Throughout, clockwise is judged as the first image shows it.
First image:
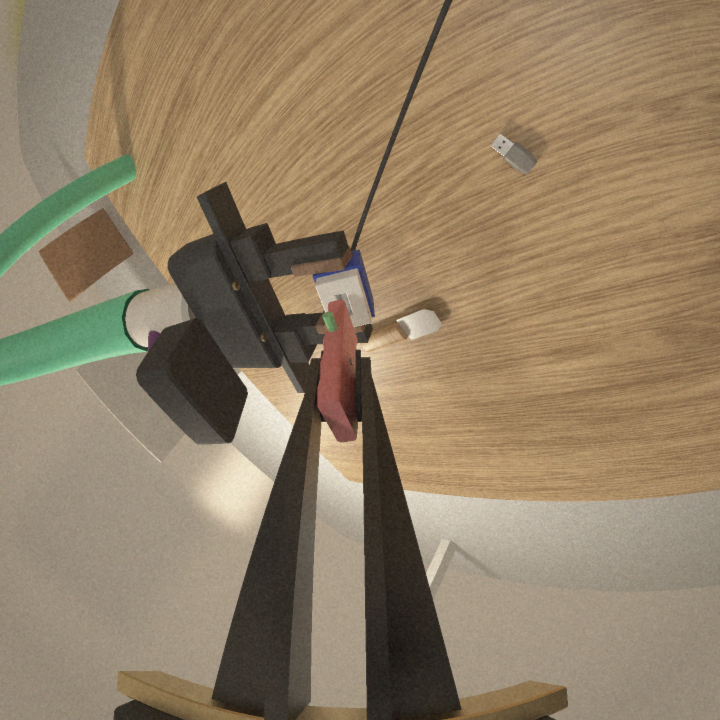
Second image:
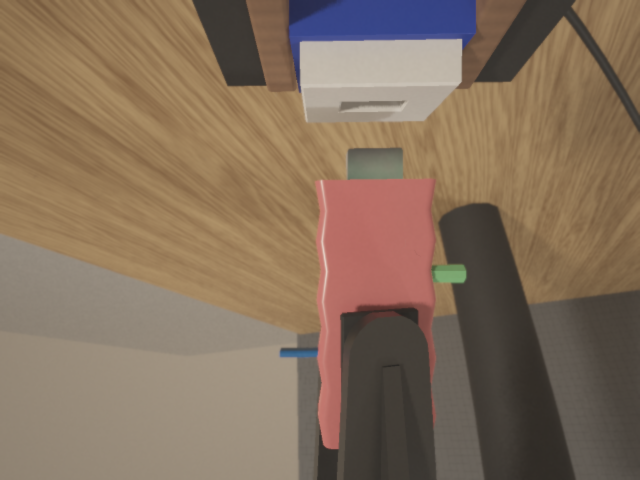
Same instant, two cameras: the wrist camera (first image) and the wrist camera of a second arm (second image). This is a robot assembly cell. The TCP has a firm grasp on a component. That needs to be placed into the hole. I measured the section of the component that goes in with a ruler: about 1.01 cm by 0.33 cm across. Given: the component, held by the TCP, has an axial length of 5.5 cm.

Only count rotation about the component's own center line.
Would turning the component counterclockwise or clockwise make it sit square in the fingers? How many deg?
clockwise, 13°
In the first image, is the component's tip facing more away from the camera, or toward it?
away
